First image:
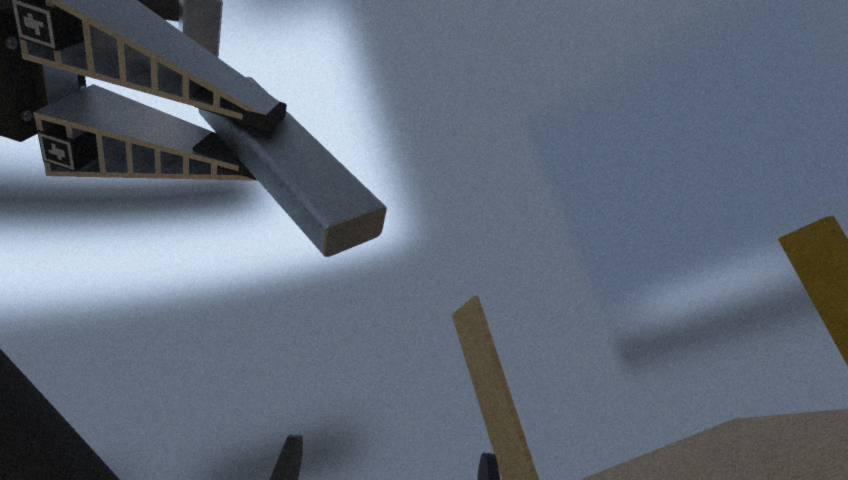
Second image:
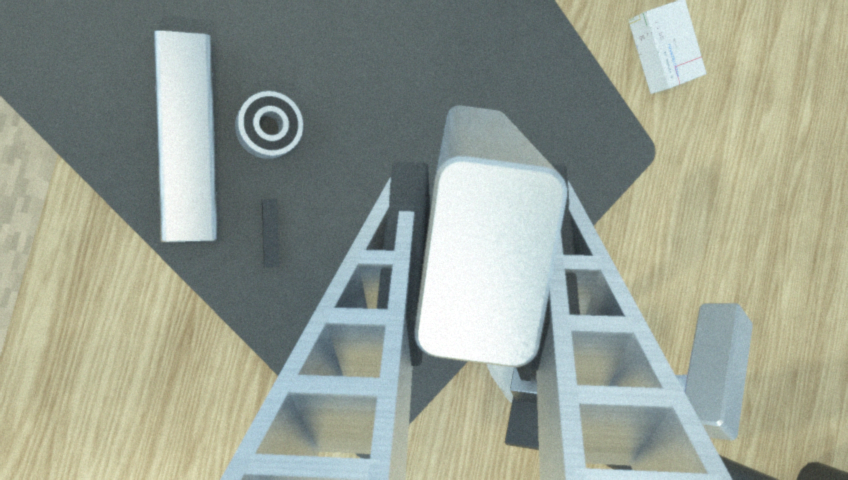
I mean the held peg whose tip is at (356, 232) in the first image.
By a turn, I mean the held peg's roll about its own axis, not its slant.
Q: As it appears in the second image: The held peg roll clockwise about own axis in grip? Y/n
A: yes

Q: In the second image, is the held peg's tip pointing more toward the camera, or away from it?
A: away
